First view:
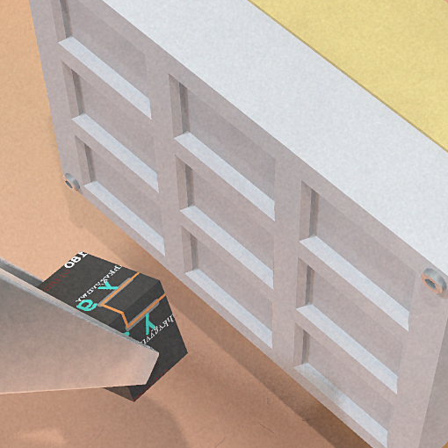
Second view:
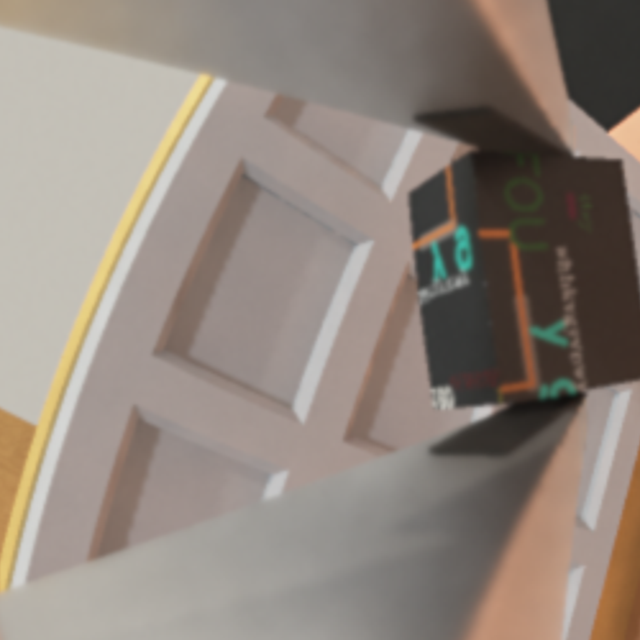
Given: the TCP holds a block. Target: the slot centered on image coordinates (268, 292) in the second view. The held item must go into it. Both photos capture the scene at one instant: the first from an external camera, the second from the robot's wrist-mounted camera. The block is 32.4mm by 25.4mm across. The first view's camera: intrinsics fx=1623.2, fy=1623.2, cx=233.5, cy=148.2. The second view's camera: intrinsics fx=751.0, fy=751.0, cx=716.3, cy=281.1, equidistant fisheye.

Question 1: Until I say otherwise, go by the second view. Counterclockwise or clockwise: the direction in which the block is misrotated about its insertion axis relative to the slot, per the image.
counterclockwise
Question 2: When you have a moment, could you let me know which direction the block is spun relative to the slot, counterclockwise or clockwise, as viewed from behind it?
Counterclockwise
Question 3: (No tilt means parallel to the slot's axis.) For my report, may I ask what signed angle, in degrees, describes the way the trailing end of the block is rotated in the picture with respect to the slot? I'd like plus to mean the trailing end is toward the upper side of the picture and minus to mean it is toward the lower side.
+7°
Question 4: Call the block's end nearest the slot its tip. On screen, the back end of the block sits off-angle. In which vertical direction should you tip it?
Down
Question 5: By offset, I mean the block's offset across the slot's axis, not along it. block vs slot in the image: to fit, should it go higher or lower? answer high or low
high
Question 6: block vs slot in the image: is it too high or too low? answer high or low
low
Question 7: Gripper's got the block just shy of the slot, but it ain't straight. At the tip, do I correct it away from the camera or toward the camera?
Toward
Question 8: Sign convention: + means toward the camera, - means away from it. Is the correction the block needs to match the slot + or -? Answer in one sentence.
The correction is +.
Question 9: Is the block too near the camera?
No
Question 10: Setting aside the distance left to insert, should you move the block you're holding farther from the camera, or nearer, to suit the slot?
Nearer
